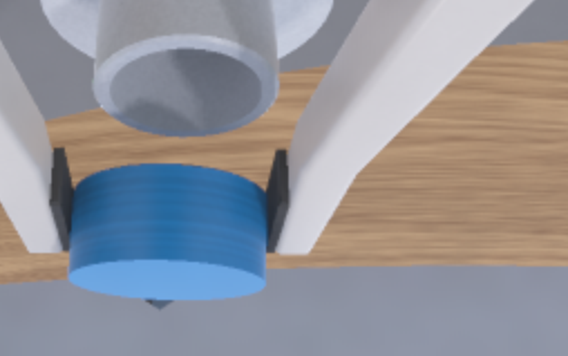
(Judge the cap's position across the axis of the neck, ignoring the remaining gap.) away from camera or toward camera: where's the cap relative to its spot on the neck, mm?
away from camera, 13.5 mm
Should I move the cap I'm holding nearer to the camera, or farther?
I should move it nearer.
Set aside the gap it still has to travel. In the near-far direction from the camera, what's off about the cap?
It's too far from the camera.
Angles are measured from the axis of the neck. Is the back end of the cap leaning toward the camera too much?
No
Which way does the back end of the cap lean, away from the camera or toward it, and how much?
Away from the camera, 9 degrees.
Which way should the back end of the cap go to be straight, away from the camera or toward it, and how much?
Toward the camera, 9 degrees.
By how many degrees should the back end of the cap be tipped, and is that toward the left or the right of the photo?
2°, toward the right.
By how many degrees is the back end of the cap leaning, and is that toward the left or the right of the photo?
2°, toward the left.
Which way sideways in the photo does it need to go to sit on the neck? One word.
right
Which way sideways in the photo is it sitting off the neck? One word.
left
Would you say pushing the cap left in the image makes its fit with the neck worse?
Yes
